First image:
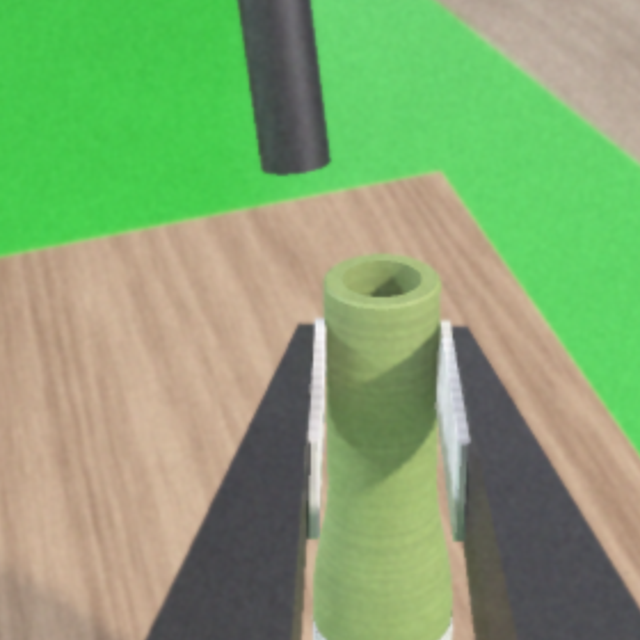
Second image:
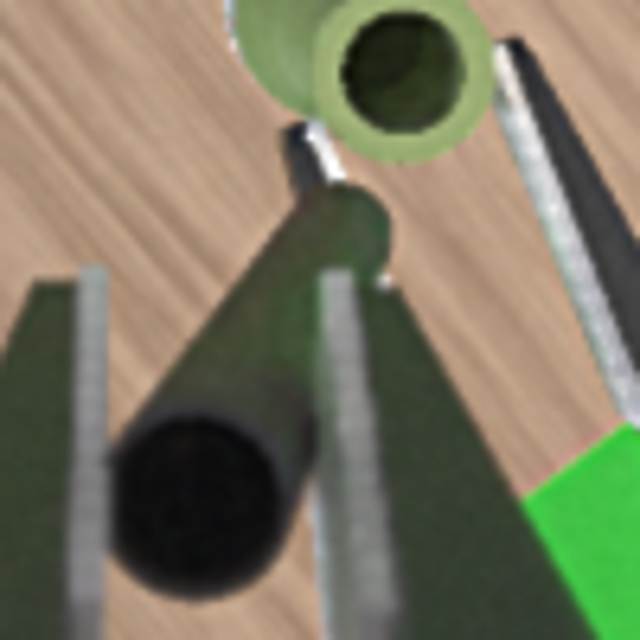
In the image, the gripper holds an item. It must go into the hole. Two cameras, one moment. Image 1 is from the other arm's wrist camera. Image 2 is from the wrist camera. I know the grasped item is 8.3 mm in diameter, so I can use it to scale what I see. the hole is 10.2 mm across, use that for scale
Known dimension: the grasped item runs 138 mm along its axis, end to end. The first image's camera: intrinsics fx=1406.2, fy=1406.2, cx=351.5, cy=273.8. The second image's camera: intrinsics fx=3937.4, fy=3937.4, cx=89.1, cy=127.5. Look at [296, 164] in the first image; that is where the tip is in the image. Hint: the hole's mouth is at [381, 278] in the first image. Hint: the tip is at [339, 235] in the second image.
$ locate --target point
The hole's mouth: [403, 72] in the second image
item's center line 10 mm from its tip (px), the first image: [284, 81]
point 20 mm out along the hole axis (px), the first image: [381, 131]
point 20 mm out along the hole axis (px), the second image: [432, 100]
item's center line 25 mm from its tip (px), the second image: [324, 263]
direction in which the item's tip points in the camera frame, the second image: [0.11, -0.05, 0.99]
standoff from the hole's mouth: 19 mm
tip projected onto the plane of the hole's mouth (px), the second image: [317, 201]
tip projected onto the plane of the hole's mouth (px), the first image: [300, 305]
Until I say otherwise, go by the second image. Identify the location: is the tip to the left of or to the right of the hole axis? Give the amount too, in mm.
7 mm left
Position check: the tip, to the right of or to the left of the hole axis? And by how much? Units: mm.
7 mm left
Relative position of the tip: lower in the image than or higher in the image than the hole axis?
lower
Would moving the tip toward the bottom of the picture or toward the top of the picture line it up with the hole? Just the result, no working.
up
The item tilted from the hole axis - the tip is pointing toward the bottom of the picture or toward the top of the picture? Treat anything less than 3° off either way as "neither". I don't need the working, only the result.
down
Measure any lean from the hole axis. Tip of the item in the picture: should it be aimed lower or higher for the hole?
higher
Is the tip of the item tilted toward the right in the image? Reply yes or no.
yes
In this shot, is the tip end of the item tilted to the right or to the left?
It's tilted to the right.
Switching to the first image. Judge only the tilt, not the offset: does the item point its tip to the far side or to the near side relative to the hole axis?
near side
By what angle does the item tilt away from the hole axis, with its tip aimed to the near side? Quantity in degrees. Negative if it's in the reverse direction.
6.6
